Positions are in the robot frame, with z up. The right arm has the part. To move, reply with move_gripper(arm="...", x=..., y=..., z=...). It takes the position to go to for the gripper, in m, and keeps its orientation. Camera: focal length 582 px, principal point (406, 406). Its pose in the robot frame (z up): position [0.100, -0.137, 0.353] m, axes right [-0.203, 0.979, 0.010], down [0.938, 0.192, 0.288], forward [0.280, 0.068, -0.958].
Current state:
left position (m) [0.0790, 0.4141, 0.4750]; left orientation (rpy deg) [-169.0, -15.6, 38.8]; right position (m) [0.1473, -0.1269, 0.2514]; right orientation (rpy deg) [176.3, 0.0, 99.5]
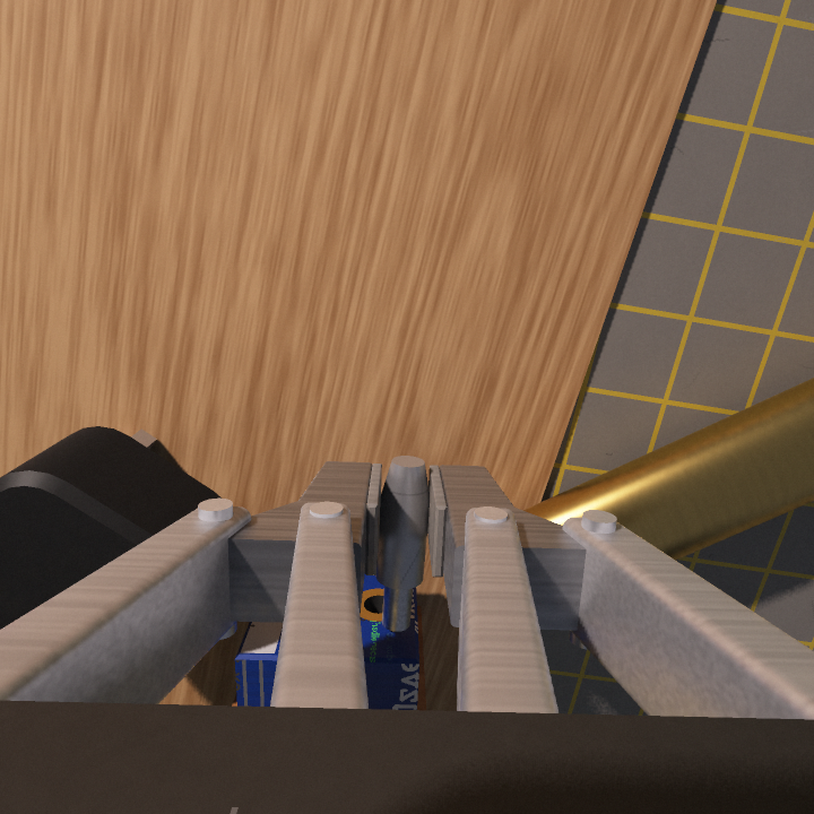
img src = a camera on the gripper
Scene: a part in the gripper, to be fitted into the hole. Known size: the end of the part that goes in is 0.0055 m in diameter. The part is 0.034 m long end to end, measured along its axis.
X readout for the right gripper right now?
0.1473 m
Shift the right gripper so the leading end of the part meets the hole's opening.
move_gripper(arm="right", x=0.1500, y=-0.1301, z=0.2416)
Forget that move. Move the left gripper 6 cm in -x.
move_gripper(arm="left", x=0.0190, y=0.4141, z=0.4750)
